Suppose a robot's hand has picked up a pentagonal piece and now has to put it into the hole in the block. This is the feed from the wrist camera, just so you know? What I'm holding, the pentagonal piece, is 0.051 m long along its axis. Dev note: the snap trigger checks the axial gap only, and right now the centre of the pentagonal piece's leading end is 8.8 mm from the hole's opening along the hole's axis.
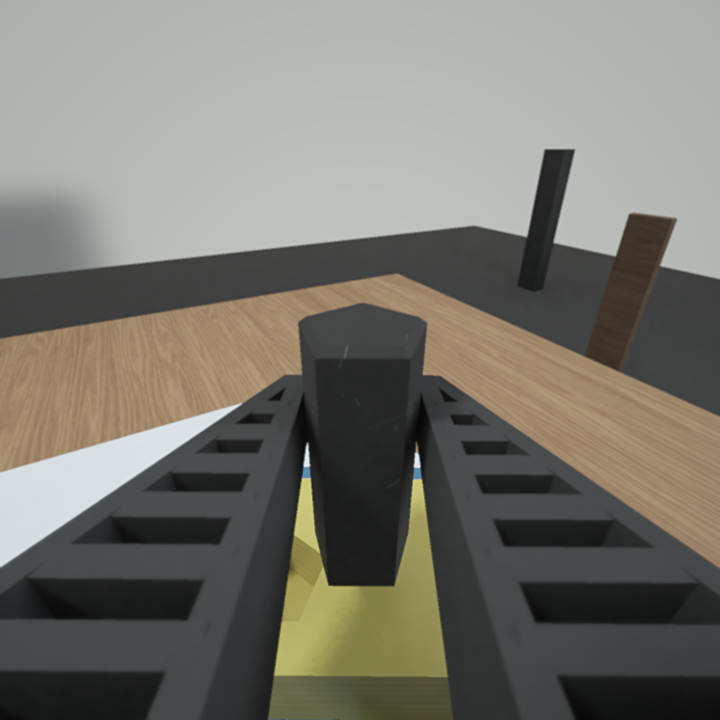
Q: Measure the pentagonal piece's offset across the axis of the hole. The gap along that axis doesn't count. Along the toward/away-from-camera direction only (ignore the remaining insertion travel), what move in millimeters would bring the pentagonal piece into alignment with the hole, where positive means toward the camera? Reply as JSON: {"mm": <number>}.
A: {"mm": -4.0}

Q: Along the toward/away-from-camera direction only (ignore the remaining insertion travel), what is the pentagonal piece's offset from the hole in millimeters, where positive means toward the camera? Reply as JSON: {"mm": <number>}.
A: {"mm": 4.0}
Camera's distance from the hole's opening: 10.1 cm
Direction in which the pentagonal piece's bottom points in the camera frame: [0.00, 0.88, 0.48]
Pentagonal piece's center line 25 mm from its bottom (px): [361, 459]
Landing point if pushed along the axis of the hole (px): [361, 575]

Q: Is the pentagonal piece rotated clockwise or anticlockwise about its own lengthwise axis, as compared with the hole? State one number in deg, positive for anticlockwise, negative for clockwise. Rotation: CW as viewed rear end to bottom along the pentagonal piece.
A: 0
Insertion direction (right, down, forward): [0.00, 0.88, 0.48]
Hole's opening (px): [272, 573]
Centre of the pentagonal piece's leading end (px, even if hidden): [361, 549]
